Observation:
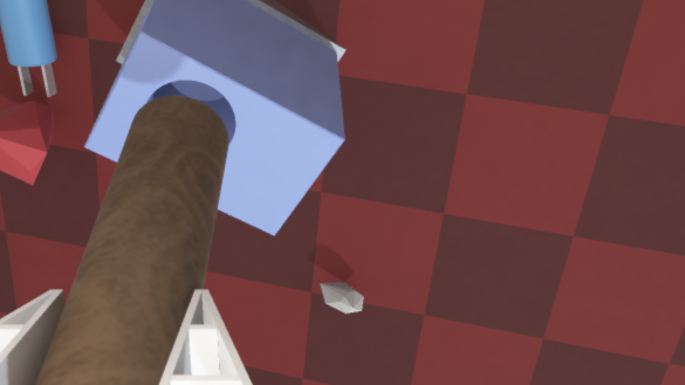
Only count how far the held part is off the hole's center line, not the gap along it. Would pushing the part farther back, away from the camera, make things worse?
No

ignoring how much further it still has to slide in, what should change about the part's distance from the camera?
make it farther

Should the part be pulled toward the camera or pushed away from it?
pushed

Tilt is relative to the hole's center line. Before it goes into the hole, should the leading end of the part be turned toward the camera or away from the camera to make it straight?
away

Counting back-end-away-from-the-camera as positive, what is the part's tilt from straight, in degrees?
4.5 degrees
